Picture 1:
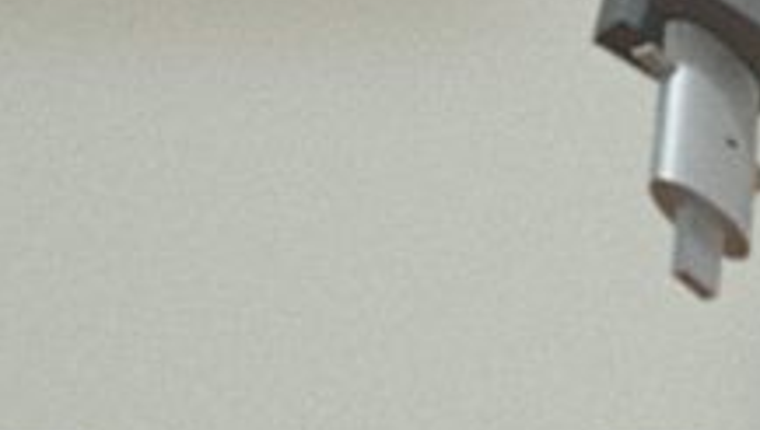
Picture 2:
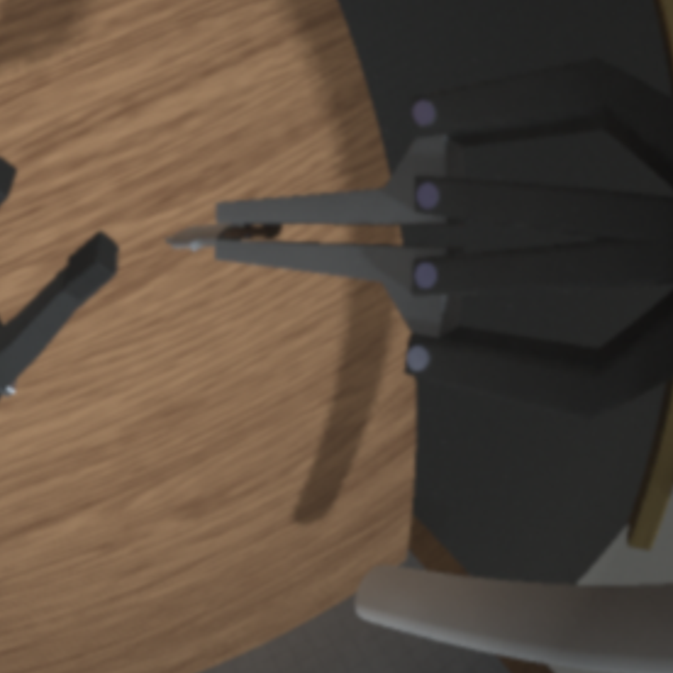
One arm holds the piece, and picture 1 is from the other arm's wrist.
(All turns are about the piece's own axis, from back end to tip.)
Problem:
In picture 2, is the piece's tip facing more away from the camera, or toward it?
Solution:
Away
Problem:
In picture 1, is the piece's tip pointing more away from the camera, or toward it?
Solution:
Toward
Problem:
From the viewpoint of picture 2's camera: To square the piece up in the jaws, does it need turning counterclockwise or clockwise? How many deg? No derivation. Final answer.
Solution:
18° clockwise
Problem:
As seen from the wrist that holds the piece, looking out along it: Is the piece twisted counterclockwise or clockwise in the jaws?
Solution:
Counterclockwise
